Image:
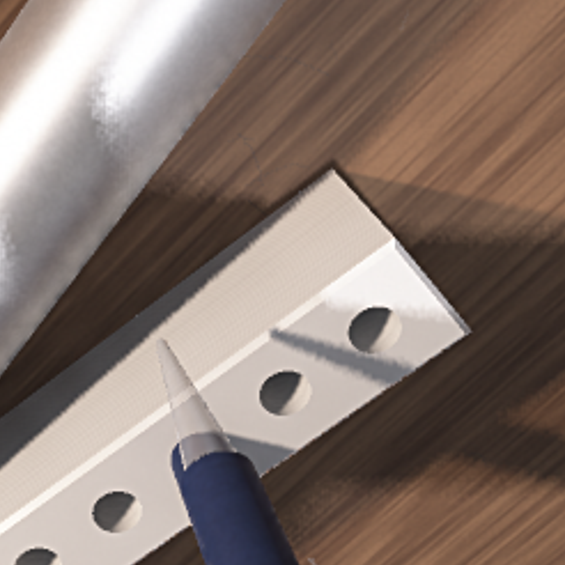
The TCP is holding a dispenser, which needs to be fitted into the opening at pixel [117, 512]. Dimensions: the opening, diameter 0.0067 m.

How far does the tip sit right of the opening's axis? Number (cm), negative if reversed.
1.17
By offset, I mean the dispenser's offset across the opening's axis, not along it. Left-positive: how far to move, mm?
11.7 mm
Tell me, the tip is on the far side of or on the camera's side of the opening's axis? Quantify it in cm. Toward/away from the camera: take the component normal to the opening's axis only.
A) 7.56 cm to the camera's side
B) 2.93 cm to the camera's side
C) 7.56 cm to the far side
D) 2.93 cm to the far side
B
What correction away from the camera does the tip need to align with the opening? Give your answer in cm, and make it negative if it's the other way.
2.93
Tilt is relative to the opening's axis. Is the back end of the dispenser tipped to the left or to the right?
right
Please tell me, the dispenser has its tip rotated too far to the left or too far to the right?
Too far to the left.
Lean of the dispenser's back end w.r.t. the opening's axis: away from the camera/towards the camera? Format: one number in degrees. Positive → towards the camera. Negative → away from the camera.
-14.7
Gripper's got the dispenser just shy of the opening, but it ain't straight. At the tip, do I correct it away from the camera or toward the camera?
Away
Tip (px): (160, 342)
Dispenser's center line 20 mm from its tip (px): (212, 465)
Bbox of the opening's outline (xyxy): [92, 491, 141, 532]
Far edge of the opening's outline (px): (123, 531)
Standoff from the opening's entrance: 1.03 cm
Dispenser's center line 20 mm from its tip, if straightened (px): (196, 431)
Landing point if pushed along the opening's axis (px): (145, 304)
